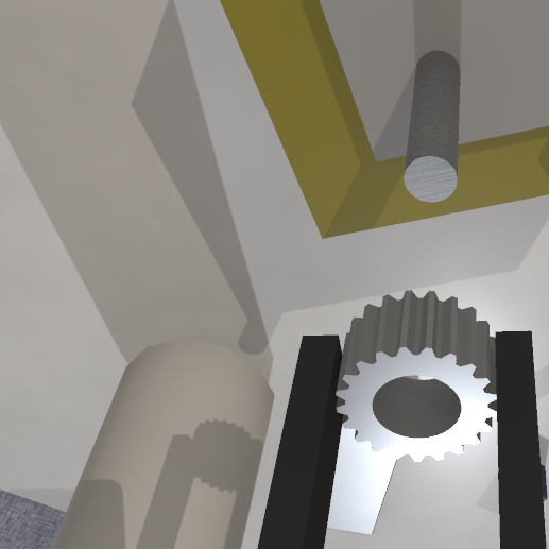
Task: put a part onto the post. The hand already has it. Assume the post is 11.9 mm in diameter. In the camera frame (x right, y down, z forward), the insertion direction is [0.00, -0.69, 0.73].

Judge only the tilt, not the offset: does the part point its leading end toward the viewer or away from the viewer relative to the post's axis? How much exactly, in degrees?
away, 1 degree
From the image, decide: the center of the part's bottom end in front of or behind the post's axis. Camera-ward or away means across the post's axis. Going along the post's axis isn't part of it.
behind
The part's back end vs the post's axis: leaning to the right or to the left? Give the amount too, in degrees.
0 degrees
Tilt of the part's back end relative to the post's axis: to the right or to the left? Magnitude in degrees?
0 degrees
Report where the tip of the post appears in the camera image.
[430, 179]
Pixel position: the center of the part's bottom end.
[421, 349]
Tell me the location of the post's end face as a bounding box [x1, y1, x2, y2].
[404, 156, 457, 202]
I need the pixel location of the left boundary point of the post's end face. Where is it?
[404, 177]
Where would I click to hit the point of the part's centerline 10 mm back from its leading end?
[418, 388]
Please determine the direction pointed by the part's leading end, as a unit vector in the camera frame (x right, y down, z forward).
[0.00, -0.67, 0.74]
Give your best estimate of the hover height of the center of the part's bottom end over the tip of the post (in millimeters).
54 mm
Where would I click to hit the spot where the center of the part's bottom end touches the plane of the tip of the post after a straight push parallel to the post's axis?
[431, 187]
